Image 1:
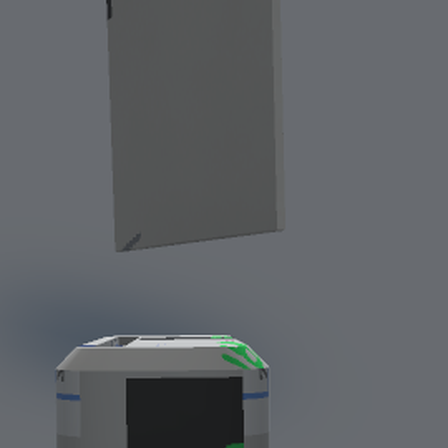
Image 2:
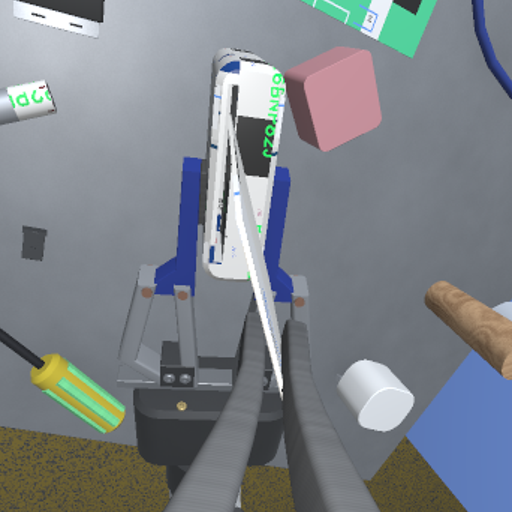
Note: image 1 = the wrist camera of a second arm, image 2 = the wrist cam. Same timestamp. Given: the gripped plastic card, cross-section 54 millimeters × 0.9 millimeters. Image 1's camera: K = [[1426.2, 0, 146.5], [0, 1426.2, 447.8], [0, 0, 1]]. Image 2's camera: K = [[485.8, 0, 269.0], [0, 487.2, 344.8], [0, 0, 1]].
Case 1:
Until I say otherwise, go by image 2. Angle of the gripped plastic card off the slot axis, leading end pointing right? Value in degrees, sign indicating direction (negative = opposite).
+1
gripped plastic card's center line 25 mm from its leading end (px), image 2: (255, 237)
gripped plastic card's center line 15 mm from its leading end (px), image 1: (183, 112)

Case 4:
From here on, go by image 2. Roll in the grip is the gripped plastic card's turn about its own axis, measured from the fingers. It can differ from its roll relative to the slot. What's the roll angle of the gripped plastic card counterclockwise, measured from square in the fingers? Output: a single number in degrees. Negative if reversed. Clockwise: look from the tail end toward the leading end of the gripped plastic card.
+25
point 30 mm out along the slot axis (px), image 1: (118, 86)
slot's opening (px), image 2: (225, 181)
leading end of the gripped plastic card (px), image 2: (251, 207)
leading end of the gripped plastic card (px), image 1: (187, 243)
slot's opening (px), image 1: (121, 340)
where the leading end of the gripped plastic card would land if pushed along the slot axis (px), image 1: (188, 340)

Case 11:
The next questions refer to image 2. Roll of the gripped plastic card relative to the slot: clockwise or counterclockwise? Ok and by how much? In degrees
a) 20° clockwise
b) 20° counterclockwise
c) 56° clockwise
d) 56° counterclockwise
b

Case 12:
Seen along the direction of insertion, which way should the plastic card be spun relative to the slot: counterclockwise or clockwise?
It should be spun clockwise.
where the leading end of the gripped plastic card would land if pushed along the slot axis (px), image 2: (248, 196)
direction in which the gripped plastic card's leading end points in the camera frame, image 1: [0.03, 0.99, 0.11]
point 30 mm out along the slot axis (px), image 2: (228, 212)
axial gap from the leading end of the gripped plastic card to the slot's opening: 11.4 mm
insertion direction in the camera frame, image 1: [0.01, 1.00, 0.10]

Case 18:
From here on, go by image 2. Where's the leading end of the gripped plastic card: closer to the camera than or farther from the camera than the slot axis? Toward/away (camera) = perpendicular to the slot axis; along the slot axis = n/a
farther

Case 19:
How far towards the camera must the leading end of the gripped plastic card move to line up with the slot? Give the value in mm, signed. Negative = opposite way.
+6.0

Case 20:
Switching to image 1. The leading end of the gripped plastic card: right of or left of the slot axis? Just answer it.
right

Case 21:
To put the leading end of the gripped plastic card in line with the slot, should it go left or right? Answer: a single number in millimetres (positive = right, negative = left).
-7.9

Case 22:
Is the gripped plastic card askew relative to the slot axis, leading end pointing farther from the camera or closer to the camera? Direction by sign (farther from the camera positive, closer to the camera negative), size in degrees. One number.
+1
